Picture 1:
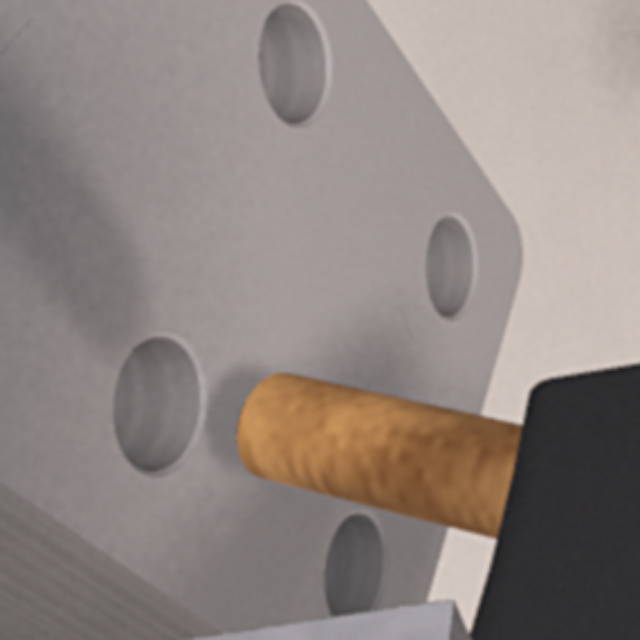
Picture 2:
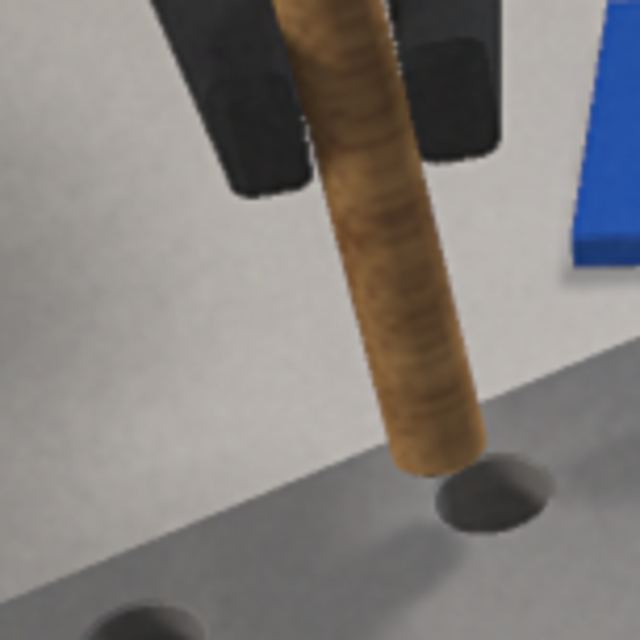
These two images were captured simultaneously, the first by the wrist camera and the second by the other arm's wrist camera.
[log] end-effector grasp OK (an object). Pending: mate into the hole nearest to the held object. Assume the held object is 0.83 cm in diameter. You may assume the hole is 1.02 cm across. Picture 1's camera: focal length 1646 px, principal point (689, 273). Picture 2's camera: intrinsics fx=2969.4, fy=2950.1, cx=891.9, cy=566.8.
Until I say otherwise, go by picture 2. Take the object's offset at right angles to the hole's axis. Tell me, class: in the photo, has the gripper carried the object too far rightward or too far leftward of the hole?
It has carried it too far leftward.
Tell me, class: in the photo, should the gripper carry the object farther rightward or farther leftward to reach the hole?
It should carry it farther rightward.
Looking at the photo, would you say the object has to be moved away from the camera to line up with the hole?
Yes
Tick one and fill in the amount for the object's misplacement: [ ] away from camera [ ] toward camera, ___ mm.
Toward camera, 2 mm
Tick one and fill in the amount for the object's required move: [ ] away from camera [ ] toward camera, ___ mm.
Away from camera, 2 mm
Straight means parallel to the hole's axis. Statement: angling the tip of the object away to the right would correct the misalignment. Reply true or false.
false
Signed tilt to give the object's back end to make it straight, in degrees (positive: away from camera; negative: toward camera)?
-9°
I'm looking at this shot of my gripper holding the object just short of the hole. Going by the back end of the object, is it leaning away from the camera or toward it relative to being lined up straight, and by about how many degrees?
Away from the camera, 9°
